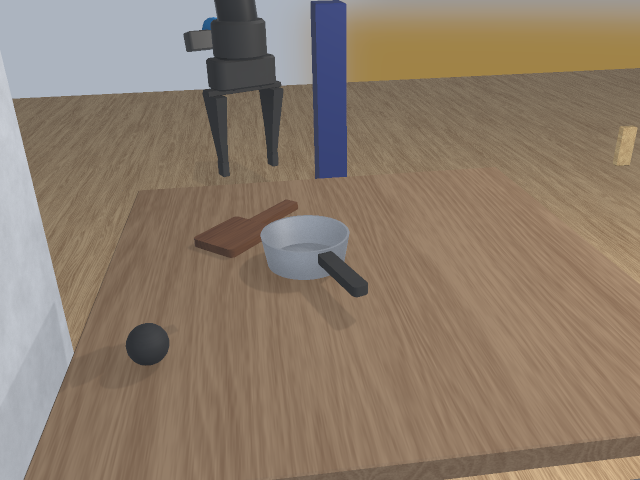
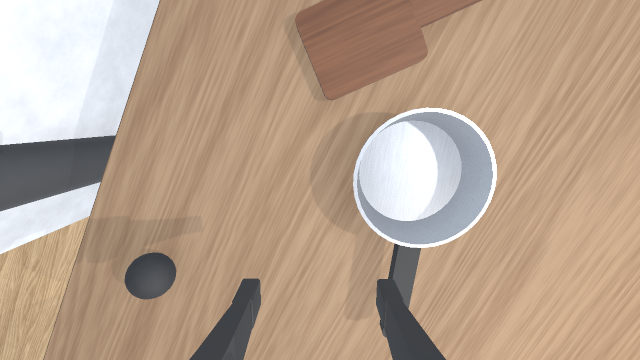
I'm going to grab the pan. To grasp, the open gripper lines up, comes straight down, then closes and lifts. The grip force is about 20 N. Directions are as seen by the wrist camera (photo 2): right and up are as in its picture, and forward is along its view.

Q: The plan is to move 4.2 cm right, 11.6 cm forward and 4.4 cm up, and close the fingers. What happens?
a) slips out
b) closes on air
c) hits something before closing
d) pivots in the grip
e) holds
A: b

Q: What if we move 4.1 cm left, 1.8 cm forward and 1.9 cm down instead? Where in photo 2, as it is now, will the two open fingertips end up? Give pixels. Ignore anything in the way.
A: (195, 312) and (298, 312)

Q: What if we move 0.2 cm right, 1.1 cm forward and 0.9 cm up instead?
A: (268, 267) and (376, 268)

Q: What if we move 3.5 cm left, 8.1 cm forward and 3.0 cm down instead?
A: (237, 290) and (312, 290)

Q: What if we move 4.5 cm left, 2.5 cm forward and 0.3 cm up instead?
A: (192, 271) and (292, 271)
